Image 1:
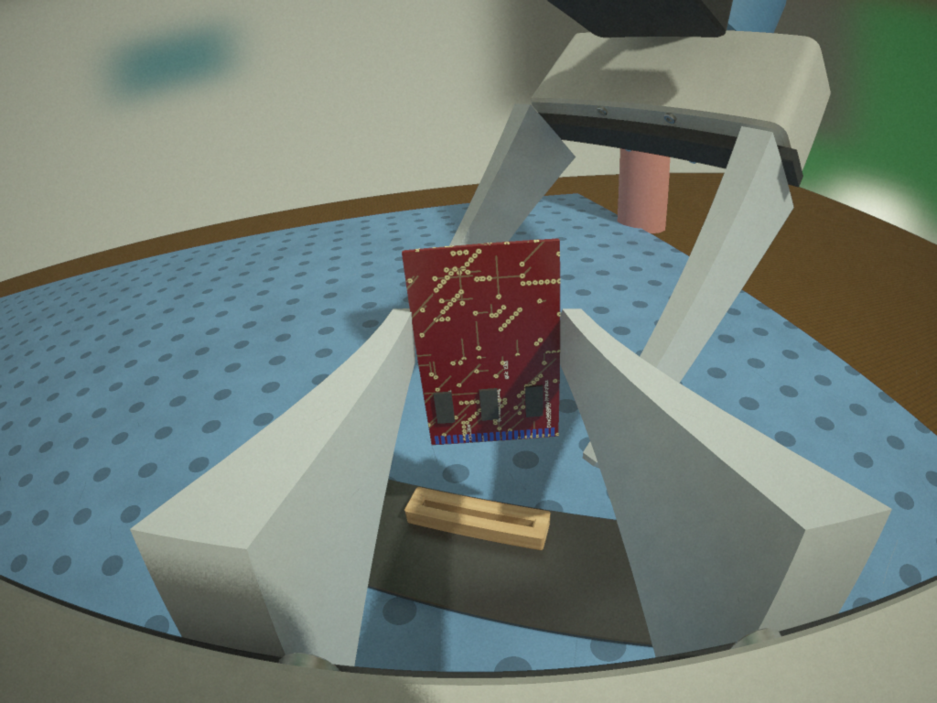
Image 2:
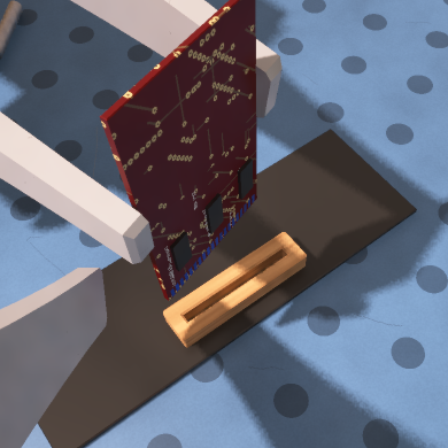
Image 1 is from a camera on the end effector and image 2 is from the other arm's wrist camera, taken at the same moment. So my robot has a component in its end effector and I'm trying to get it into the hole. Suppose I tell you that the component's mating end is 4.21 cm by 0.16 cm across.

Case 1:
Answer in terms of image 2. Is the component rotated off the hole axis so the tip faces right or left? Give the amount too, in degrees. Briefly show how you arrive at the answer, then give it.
Tip at [213, 246]
50 mm back along its center line: [194, 116]
If it were straight, that would be at [189, 118]
The difference has a component of 4.6 px right
At about 4.91 px/mm, that's 4.6 / 4.91 = 0.9 mm
Its rear end leans asin(0.9 / 50) = 1° that way, so its tip points left
Answer: 1° left
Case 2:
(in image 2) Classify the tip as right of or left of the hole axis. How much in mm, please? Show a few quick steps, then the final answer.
Tip at [213, 246], hole at [236, 283]
Gap along the axis ≈ 36.2 mm
Pushed straight in, it lands at [223, 300]
Its miss has a component of 15.8 px left
Scale that way ≈ 2.85 px/mm
Offset = 15.8 / 2.85 = 5.5 mm
Answer: 5.5 mm left
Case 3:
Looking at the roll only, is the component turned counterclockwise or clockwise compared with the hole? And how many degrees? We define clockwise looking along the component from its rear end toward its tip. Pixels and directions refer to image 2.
18° counterclockwise
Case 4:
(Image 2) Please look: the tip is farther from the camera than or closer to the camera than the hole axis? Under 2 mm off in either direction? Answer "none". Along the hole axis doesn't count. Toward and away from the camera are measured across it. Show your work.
Image 2: tip at [213, 246], hole at [236, 283]
Image 1: tip at [494, 440], hole at [476, 512]
Let g be the gap along the axis, d the offset away from image 2's camera, and s the offset to the right in image 2
s ≈ -5.6 mm
In image 2 it looks 11.4 mm out along the axis: 0.46 g + 0.89 d + 0.03 s = 11.4
In image 1 it looks 23.3 mm out along the axis: 0.65 g - 0.5 d + 0.57 s = 23.3
Solving: g = 36.3 mm, d = -5.8 mm
Answer: Closer
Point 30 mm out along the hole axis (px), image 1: [471, 454]
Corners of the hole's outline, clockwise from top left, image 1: [424, 498], [534, 519], [532, 525], [421, 504]
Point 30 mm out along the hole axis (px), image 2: [231, 238]
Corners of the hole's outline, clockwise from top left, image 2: [182, 314], [282, 247], [287, 253], [187, 321]
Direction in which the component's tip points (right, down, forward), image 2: [-0.02, 0.44, 0.90]
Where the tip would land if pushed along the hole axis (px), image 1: [497, 511]
